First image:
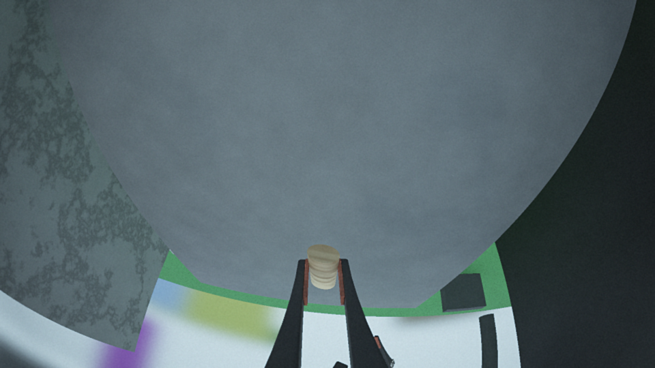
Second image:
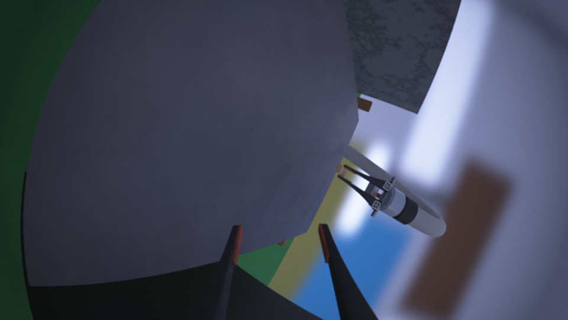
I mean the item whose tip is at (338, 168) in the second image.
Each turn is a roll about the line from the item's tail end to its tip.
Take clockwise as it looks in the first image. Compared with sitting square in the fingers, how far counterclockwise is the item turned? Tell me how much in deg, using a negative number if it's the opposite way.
-13
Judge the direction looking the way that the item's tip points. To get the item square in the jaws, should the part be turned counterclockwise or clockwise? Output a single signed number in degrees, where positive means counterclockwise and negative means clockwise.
13
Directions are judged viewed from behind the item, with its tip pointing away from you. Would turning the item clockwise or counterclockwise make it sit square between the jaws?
Counterclockwise
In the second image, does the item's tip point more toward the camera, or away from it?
Toward
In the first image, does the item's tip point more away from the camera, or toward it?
Away
